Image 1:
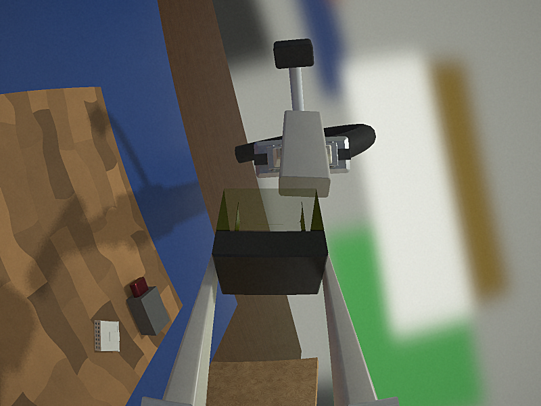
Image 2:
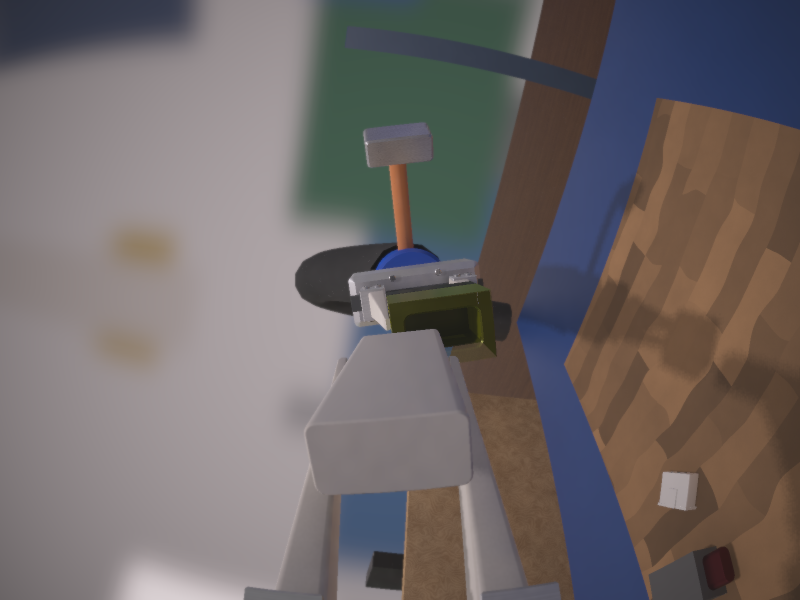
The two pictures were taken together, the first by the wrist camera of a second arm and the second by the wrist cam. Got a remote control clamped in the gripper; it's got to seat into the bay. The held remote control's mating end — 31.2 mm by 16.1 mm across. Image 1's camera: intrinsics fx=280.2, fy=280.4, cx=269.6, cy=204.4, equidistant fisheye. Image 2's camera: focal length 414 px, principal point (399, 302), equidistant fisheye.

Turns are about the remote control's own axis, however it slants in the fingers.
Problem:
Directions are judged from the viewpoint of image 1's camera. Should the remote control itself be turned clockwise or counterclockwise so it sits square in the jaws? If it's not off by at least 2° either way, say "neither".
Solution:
Counterclockwise
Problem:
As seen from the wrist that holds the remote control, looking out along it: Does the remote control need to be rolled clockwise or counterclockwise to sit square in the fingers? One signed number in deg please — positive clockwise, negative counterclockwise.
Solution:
+6
